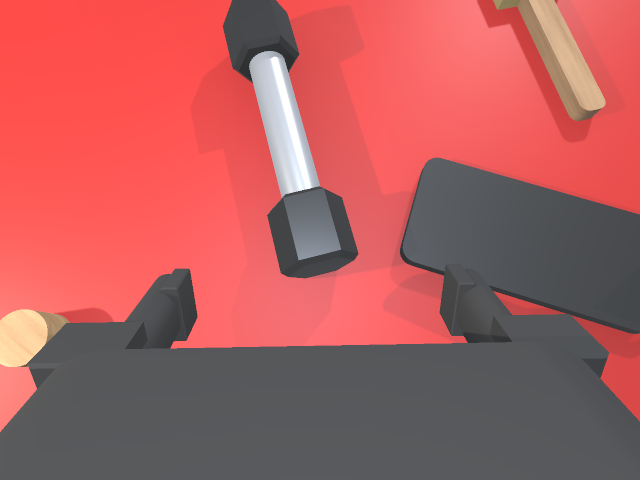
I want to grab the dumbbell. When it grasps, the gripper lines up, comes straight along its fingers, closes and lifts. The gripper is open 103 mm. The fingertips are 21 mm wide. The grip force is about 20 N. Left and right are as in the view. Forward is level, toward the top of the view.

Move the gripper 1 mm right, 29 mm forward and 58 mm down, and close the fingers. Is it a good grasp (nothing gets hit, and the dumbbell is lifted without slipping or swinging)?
No
